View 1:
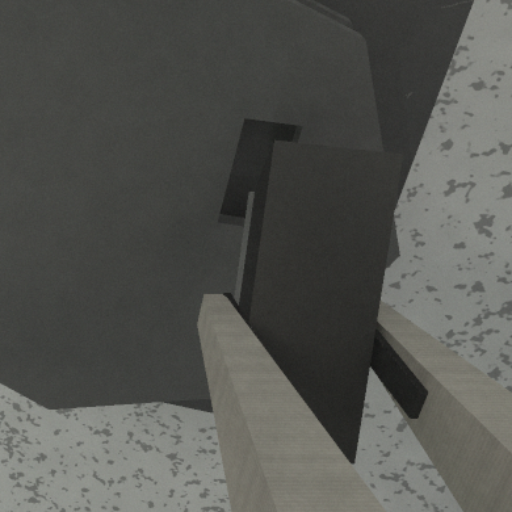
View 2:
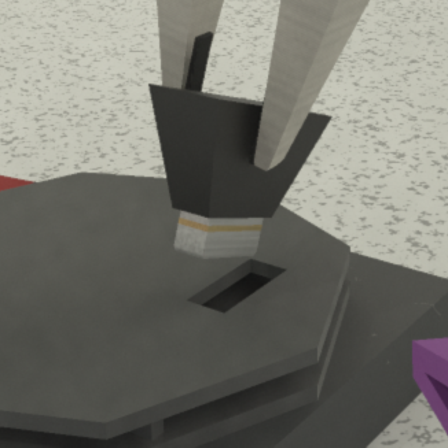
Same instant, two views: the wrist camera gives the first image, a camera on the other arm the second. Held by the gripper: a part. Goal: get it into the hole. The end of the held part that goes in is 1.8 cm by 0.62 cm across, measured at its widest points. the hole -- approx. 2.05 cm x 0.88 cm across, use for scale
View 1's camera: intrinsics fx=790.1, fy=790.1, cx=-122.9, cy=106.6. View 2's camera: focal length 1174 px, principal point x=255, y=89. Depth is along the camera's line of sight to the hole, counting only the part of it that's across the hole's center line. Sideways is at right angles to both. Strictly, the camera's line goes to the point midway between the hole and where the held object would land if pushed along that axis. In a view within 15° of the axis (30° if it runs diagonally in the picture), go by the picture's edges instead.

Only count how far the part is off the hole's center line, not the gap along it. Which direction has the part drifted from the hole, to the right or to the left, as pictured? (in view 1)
It has drifted to the left.
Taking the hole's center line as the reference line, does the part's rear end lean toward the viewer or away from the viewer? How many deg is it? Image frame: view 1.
Toward, 19.0°
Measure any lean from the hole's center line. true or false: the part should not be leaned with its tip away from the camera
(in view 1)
true
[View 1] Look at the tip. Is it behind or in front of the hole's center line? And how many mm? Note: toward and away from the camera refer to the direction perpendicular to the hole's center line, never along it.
Behind, 7.2 mm
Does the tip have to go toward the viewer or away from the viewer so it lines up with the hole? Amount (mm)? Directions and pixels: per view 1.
Toward, 7.2 mm
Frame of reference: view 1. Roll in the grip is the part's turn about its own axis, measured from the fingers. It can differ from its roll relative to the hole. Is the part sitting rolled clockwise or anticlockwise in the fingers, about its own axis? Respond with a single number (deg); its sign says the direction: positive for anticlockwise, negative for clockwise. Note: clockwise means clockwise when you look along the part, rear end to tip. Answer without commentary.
-5.3
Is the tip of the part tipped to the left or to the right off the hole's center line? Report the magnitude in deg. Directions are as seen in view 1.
Left, 9.2°
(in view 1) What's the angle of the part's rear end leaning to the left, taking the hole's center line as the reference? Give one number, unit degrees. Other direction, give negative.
-9.2
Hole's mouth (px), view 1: x=258, y=176
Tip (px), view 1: x=261, y=247
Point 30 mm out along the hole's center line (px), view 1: x=292, y=287
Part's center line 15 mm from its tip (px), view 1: x=286, y=273
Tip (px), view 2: x=215, y=253
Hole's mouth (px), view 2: x=237, y=284
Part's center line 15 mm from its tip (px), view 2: x=231, y=171
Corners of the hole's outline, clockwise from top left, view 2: x=185, y=300, x=250, y=258, x=287, y=269, x=224, y=313
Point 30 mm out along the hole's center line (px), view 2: x=234, y=135
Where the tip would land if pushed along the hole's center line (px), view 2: x=216, y=301
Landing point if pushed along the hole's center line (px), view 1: x=252, y=214
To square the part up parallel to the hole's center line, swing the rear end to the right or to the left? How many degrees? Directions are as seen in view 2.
Left, 12.8°
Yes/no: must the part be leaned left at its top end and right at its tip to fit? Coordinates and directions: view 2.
yes
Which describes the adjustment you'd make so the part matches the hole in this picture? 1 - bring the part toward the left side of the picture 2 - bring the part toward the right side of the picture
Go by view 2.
2
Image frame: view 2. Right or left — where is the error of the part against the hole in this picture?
Left
